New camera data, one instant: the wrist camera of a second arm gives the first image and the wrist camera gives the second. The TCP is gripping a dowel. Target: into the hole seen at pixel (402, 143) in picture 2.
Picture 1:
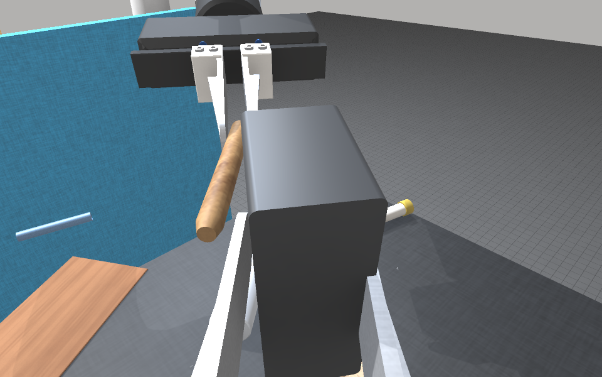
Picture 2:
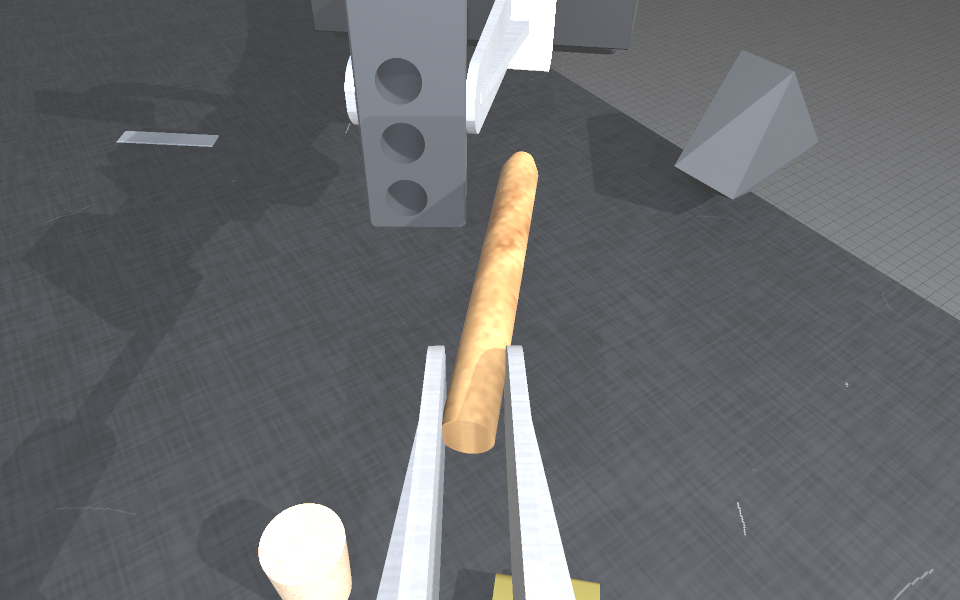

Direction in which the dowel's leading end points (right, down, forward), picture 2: [0.15, -0.69, 0.71]
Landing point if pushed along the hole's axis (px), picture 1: (206, 236)
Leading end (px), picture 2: (521, 162)
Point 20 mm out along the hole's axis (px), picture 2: (395, 183)
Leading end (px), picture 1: (206, 234)
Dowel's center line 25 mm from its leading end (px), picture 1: (220, 192)
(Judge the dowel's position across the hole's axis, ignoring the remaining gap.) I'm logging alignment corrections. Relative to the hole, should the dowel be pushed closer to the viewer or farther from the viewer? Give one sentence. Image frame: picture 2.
It should be pushed closer to the viewer.
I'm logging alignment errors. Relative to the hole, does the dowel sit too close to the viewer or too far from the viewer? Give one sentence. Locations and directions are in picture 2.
It sits too far from the viewer.
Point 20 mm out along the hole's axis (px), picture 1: (291, 179)
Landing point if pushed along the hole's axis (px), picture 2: (521, 161)
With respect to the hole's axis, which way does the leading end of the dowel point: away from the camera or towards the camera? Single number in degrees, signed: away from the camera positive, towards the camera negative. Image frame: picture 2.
-5
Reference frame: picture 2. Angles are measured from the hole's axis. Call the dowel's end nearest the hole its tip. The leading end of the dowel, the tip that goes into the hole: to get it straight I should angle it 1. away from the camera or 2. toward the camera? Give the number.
1
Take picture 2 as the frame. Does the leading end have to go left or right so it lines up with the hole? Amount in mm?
30.0 mm left
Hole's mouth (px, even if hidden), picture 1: (299, 215)
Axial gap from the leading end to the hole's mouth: 0.7 mm
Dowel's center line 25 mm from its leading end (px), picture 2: (509, 222)
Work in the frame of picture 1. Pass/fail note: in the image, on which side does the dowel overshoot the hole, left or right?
Left
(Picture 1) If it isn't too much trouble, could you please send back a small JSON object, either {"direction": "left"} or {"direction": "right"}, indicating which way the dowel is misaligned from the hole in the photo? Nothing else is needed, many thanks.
{"direction": "left"}
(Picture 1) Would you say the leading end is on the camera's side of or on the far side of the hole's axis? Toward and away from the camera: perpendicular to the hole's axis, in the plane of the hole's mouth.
Far side
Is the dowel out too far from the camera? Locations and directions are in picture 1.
Yes
